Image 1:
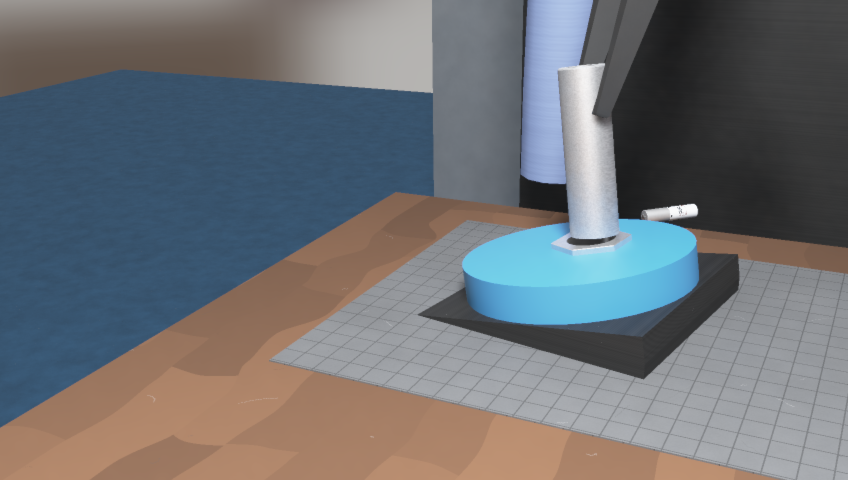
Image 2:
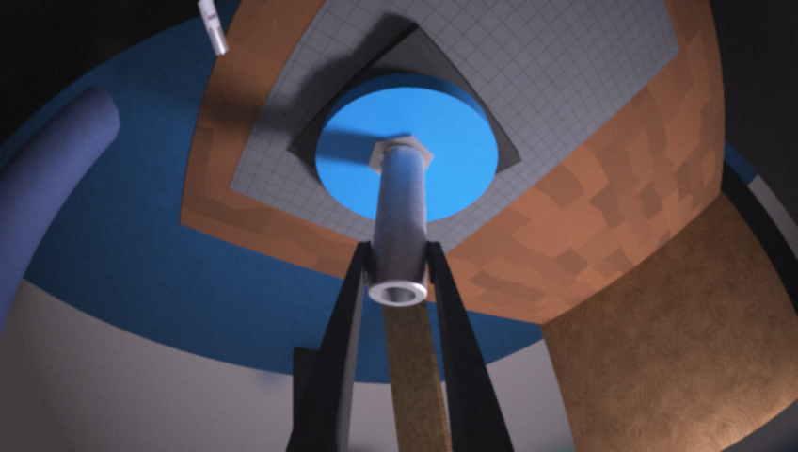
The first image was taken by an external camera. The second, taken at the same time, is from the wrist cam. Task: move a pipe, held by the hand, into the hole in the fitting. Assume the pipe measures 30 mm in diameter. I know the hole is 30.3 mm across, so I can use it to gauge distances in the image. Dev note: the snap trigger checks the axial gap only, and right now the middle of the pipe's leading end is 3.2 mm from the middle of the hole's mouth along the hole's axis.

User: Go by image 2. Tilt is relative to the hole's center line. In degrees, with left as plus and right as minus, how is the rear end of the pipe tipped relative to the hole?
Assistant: +2°

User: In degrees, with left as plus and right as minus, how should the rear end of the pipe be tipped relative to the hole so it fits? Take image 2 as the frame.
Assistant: -2°

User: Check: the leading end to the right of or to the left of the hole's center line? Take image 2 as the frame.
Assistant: right

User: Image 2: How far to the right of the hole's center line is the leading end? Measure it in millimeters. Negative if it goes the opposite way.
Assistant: +2.3

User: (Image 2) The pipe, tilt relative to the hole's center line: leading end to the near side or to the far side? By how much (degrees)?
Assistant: 3° to the far side

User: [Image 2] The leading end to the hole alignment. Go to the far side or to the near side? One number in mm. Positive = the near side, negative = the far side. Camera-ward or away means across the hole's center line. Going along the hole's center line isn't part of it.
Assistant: -2.0
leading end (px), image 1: (594, 233)
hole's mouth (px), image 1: (590, 238)
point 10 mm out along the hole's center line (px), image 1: (589, 222)
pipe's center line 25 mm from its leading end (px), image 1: (591, 193)
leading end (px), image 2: (403, 162)
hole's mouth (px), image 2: (400, 161)
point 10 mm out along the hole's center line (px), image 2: (400, 171)
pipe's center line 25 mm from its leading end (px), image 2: (402, 186)
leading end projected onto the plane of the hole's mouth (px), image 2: (403, 159)
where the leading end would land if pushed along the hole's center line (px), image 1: (595, 238)
